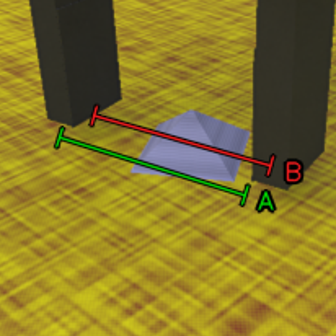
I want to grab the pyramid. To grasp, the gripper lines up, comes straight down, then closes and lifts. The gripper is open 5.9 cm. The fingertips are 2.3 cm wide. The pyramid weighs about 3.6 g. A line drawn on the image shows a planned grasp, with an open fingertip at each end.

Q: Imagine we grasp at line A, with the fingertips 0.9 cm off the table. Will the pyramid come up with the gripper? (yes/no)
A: no
